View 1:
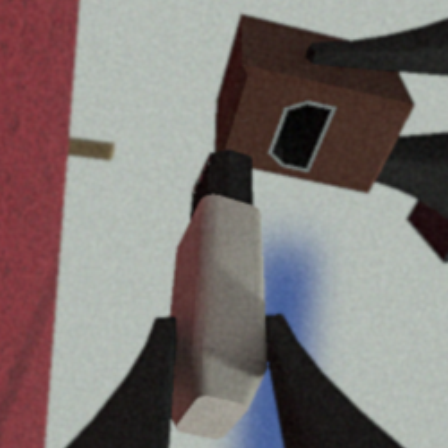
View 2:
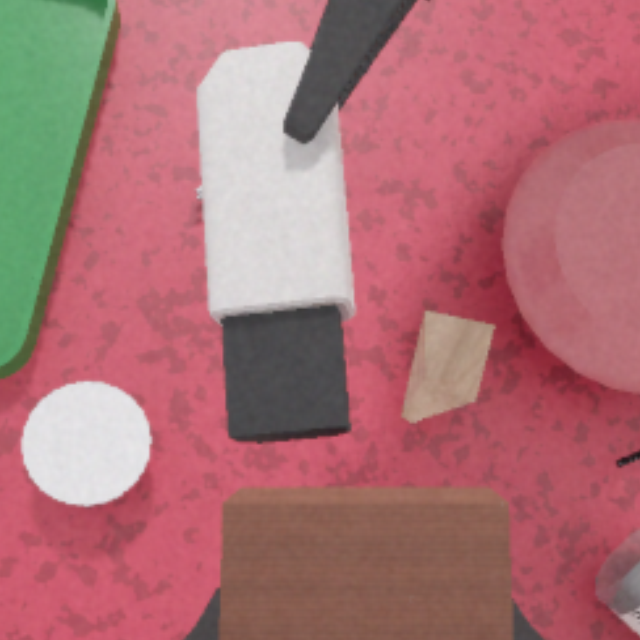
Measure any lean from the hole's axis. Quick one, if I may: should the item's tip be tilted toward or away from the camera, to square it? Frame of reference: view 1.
Away
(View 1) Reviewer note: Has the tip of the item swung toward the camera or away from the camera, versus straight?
The tip has swung 4° toward the camera.
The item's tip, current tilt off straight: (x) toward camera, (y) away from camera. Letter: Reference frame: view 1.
x
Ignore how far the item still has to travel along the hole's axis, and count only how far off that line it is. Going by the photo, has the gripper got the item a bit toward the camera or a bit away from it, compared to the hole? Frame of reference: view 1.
A bit away from the camera, 3 mm.
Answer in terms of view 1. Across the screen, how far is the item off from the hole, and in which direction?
19 mm to the left
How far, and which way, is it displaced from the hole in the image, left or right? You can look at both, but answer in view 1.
19 mm left
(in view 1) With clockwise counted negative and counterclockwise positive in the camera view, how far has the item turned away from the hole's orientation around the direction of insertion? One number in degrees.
-7°
